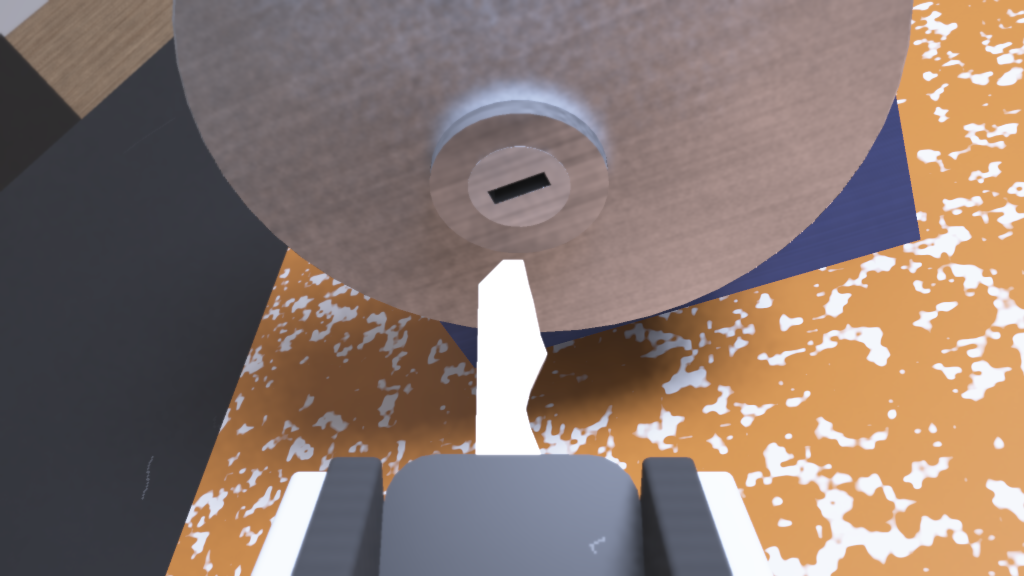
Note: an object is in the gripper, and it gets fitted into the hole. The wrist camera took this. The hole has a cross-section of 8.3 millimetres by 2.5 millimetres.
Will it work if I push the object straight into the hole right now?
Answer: No. Swing the object's tail end 21° to the near side, pivoting on its tip. Roll it 24° counterclockwise, as seen from its tail end. Shift the object 0.8 mm right and 3.3 mm to the far side. Then guide it straight in.
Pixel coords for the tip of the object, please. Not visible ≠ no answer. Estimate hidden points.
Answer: [512, 264]
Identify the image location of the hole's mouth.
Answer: [519, 188]
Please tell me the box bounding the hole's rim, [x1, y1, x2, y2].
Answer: [487, 171, 551, 204]
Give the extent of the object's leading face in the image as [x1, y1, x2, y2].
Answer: [502, 260, 522, 267]
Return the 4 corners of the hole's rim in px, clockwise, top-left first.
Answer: [487, 191], [544, 171], [551, 184], [494, 204]
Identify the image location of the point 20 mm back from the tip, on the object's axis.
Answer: [512, 432]
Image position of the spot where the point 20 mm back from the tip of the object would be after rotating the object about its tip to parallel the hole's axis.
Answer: [512, 401]
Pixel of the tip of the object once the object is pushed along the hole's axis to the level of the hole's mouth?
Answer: [512, 168]
